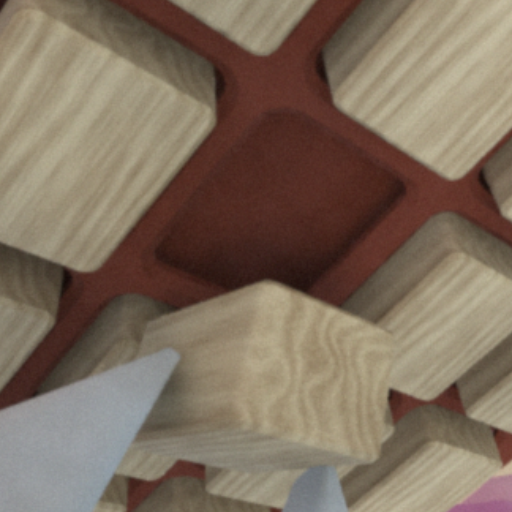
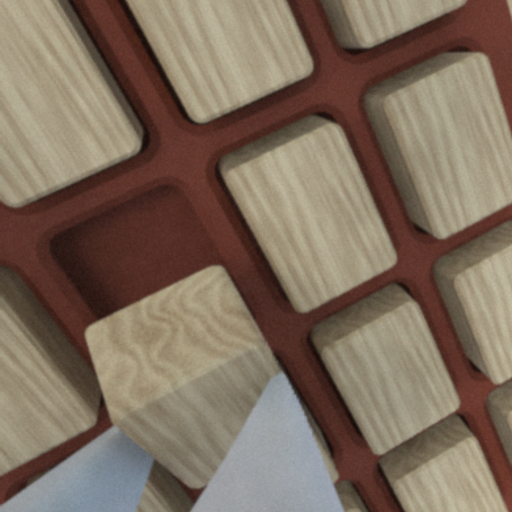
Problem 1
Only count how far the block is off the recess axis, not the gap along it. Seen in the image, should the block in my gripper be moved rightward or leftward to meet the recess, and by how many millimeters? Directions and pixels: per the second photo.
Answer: Leftward, 5.5 mm
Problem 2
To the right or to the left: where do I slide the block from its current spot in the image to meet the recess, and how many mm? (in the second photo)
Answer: To the left, 5.5 mm
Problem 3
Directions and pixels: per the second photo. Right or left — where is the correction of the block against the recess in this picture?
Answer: Left
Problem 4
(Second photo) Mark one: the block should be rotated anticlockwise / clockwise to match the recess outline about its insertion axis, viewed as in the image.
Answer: anticlockwise
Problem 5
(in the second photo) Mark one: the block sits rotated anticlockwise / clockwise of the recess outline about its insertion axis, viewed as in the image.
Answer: clockwise
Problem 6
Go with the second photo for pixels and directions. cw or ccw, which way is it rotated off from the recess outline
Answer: cw
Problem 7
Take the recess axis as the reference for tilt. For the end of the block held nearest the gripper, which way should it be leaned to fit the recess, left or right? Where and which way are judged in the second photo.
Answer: left
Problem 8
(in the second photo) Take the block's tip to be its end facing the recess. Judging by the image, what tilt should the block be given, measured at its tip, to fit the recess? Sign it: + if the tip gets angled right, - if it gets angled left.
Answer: 14°
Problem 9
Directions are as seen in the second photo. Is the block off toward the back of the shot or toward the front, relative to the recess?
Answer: Toward the back
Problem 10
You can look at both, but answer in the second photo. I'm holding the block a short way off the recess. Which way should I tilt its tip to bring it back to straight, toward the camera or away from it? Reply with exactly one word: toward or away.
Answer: away
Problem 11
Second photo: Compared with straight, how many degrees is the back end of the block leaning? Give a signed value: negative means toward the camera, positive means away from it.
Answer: +25°
